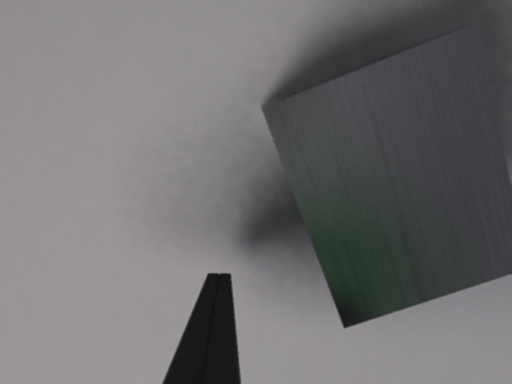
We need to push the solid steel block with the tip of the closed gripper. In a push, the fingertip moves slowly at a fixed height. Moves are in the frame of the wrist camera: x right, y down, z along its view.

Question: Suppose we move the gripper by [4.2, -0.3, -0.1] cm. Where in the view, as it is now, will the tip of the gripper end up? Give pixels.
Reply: [355, 273]

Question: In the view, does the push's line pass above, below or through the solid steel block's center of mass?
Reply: Below it

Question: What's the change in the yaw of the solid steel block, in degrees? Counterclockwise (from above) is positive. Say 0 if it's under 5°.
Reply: 18

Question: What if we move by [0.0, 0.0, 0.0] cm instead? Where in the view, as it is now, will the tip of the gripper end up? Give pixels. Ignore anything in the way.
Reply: [219, 283]

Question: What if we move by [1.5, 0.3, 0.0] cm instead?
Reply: [267, 291]

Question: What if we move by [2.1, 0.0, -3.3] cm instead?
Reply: [302, 321]

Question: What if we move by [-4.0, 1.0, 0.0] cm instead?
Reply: [94, 314]
